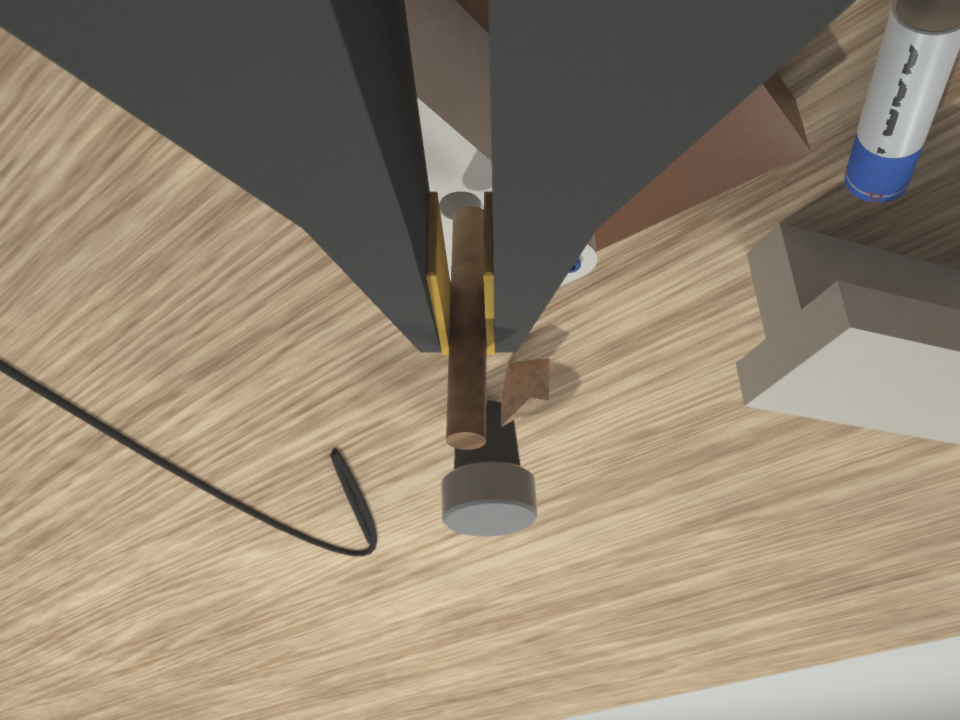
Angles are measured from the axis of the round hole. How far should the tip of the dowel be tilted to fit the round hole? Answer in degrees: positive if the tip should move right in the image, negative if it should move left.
-3°

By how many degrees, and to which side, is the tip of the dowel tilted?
3° to the right

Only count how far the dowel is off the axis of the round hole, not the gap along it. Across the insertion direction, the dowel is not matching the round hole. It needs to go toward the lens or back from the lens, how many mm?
Back from the lens, 2.8 mm.

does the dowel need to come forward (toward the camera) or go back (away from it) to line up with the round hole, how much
back, 2.8 mm

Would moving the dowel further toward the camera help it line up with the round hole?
No

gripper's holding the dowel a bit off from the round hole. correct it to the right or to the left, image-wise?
to the left

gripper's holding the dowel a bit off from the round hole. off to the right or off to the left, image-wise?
to the right

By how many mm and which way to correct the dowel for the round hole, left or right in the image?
1.6 mm left
